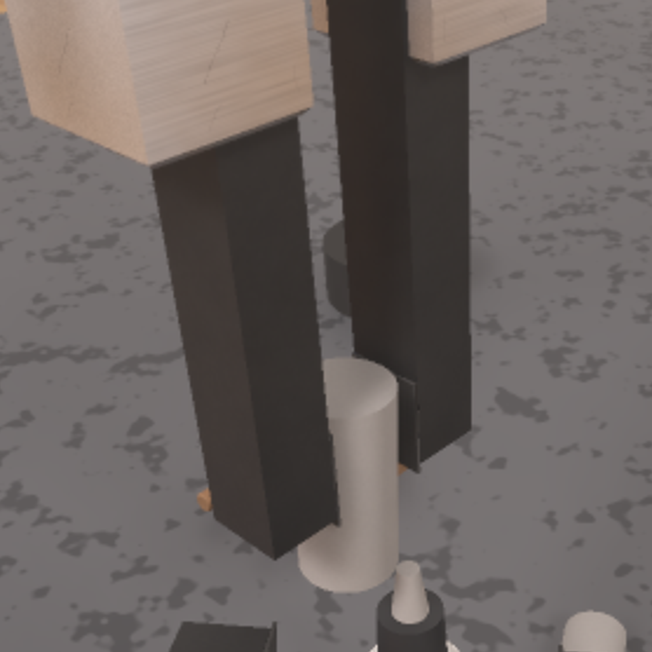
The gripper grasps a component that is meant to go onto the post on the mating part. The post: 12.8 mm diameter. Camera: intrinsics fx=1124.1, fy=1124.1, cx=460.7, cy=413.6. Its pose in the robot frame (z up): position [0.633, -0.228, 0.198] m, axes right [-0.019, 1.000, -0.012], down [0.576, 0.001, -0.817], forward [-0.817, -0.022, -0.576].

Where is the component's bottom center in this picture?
[348, 559]
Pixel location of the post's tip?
[408, 568]
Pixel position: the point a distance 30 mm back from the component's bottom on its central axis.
[343, 408]
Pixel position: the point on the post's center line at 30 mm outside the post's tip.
[400, 421]
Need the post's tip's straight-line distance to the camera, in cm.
18.9 cm
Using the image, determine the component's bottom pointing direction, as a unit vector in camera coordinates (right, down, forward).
[-0.03, 0.82, 0.57]
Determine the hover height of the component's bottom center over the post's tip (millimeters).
3.2 mm
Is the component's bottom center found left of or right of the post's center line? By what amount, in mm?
left, 9.6 mm
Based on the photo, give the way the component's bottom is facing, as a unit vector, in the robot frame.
[0.01, -0.04, -1.00]
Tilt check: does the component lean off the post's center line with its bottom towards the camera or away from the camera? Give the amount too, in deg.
0°
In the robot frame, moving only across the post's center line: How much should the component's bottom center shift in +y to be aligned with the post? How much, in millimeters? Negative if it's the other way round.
9.5
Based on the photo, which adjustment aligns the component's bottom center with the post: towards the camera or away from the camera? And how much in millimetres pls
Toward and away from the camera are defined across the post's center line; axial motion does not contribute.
away, 0.1 mm
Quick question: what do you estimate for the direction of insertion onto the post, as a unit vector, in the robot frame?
[0.00, 0.00, -1.00]
